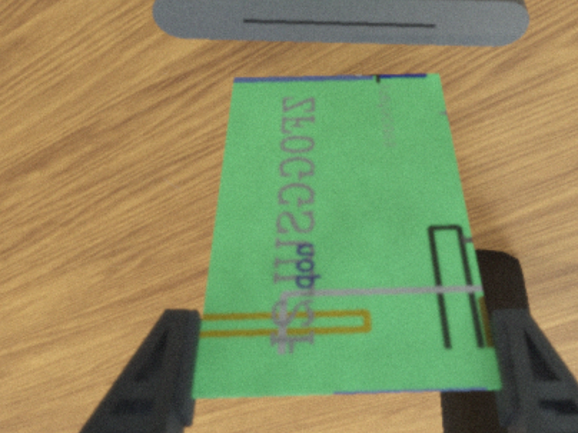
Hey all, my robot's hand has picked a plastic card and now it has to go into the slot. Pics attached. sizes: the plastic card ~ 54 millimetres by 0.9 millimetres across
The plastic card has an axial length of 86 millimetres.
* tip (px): (336, 76)
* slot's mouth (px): (339, 23)
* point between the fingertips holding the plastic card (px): (346, 319)
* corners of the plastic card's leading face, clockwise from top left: (239, 76), (433, 72), (433, 75), (239, 79)
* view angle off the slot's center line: 39 deg
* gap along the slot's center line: 20.5 mm
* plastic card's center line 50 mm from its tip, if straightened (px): (334, 237)
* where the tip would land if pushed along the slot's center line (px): (337, 26)
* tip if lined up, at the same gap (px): (339, 73)
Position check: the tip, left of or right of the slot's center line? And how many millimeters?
left, 0.6 mm
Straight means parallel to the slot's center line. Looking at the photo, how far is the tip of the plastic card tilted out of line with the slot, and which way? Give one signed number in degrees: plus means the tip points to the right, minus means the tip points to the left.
-2°
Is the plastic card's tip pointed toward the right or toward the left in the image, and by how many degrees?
Toward the left, 2°
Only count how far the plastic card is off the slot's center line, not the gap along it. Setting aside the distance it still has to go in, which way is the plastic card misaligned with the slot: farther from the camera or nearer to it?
Farther
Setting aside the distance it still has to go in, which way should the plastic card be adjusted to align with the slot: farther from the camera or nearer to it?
Nearer
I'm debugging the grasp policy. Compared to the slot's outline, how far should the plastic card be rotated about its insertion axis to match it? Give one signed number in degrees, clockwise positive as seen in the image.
2°
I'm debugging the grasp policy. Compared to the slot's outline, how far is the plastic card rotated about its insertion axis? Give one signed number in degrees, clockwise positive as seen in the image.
-2°
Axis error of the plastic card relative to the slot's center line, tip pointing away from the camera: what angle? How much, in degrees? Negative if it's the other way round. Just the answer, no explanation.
4
